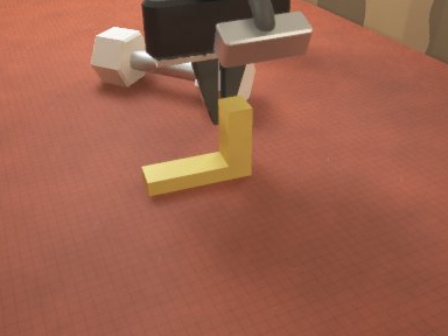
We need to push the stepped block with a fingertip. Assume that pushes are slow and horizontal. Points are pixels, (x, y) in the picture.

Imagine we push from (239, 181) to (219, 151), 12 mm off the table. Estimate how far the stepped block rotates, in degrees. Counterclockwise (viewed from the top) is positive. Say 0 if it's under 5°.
38
